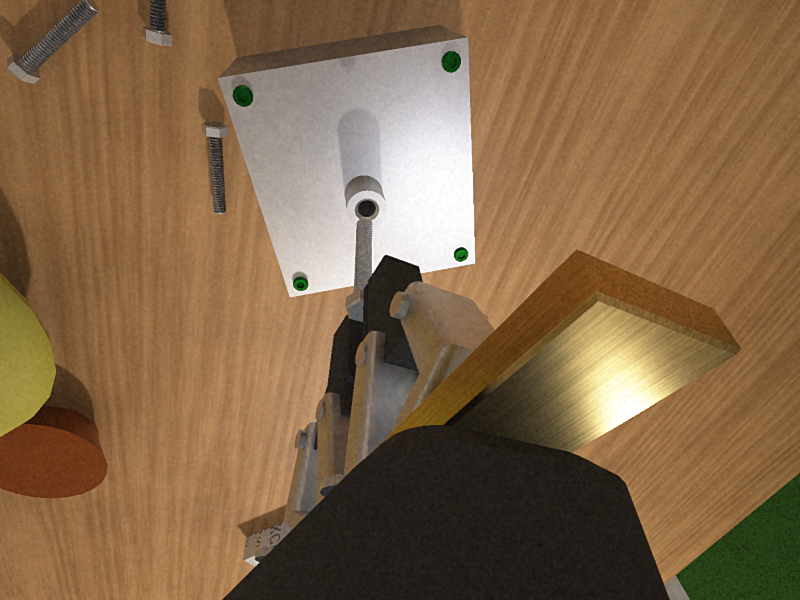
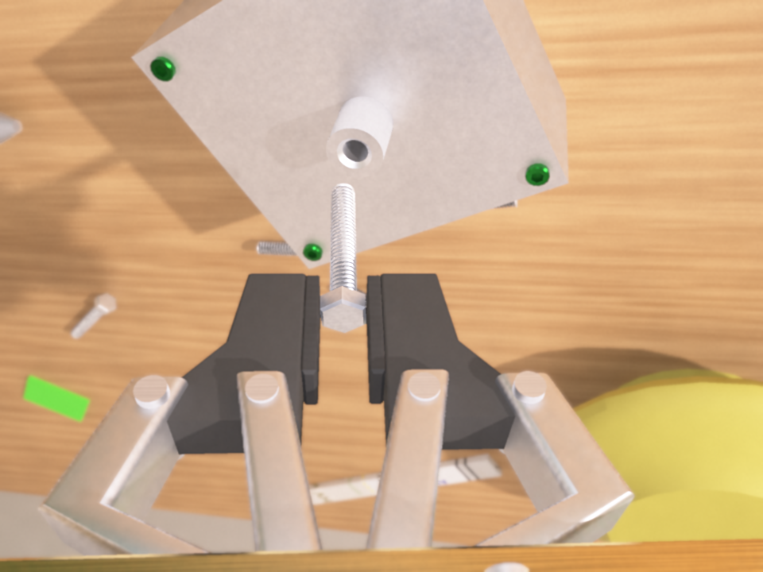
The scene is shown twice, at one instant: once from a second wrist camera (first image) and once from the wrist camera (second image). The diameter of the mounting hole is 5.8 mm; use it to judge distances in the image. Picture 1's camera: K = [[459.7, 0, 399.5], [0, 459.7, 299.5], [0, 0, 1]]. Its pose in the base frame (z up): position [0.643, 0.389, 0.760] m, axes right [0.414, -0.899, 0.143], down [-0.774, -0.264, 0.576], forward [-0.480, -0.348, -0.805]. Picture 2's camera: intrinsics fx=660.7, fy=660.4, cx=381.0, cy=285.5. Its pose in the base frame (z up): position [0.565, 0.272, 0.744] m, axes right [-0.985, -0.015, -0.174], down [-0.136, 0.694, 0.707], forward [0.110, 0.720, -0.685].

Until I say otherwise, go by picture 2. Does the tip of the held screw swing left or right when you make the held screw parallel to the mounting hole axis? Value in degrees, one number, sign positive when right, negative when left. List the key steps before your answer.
Tip at [343, 192]
30 mm back along its center line: [343, 298]
If it were straight, that would be at [306, 295]
The difference has a component of 35.4 px right
At about 5.65 px/mm, that's 35.4 / 5.65 = 6.3 mm
Its tail end leans asin(6.3 / 30) = 12° that way, so its tip points left
Final answer: 12

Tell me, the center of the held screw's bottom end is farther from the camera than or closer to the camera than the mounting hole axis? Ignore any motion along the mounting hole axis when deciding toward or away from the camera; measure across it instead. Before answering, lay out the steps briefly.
Picture 2: tip at [343, 192], mounting hole at [354, 153]
Picture 1: tip at [364, 224], mounting hole at [367, 210]
Let g be the gap along the axis, d the offset away from picture 2's camera, and s the offset to the right in picture 2
s ≈ 0.4 mm
In picture 2 it looks 8.2 mm out along the axis: 0.6 g + 0.8 d = 8.2
In picture 1 it looks 3.8 mm out along the axis: 0.42 g - 0.69 d + 0.59 s = 3.8
Solving: g = 11.3 mm, d = 1.7 mm
Final answer: farther
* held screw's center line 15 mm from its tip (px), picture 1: [364, 258]
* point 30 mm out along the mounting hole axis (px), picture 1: [376, 257]
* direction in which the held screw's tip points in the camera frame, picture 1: [-0.04, -0.73, 0.69]
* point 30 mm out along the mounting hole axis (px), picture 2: [322, 244]
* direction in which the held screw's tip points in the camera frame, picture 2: [-0.04, -0.73, 0.69]
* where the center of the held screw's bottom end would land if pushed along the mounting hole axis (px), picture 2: [354, 160]
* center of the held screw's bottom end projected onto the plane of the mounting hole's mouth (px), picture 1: [361, 207]

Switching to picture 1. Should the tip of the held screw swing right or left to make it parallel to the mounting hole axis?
left

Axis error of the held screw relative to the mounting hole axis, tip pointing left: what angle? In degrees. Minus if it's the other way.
-7
